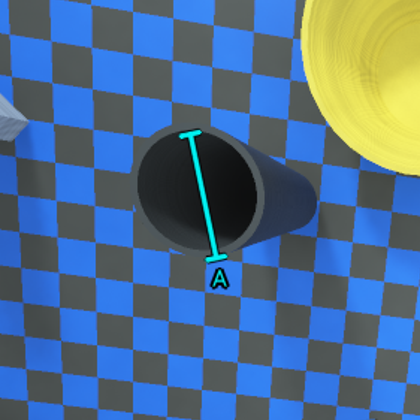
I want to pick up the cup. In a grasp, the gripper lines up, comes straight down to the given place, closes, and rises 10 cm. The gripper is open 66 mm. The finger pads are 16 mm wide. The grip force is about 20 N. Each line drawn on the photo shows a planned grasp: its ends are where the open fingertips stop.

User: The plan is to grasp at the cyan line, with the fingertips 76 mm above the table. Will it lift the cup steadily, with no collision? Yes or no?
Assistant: Yes
